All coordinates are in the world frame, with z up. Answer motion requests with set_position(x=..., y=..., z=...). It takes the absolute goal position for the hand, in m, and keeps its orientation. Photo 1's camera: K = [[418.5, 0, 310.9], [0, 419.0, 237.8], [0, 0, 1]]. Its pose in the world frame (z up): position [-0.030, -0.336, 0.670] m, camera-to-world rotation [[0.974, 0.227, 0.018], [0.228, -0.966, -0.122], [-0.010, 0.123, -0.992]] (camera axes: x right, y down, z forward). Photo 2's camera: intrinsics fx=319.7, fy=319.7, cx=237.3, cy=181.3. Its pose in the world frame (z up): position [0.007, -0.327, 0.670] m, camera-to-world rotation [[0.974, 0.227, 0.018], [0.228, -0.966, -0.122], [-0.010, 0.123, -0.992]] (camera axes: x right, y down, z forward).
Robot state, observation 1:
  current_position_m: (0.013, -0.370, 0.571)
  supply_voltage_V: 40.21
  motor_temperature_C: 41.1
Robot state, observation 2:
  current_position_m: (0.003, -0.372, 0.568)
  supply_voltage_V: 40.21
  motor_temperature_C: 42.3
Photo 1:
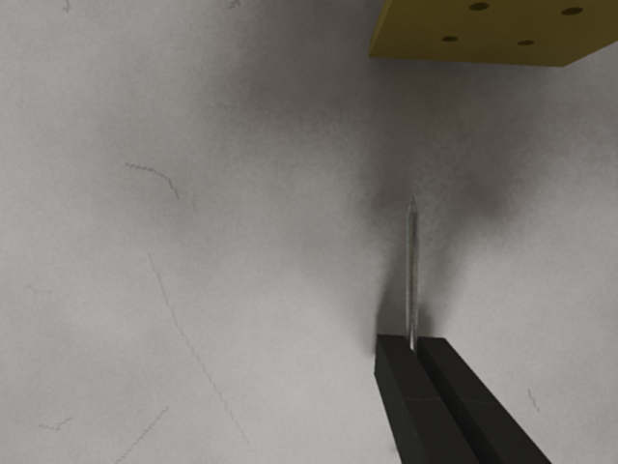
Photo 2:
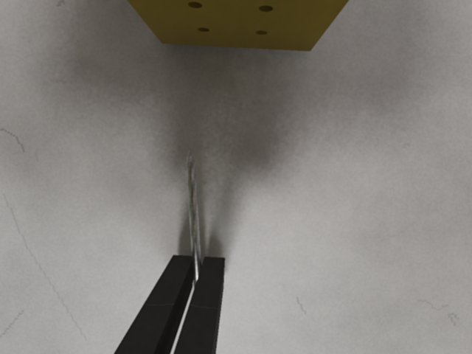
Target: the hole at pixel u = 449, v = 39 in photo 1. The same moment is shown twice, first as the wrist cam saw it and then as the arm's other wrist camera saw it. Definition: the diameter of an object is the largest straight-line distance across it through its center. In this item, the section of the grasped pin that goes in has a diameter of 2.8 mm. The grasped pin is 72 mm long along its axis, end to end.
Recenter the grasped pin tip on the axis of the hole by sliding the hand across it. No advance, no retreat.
set_position(x=0.006, y=-0.371, z=0.574)

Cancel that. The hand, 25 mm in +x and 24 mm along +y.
set_position(x=0.028, y=-0.348, z=0.568)

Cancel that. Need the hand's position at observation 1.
(0.013, -0.370, 0.571)
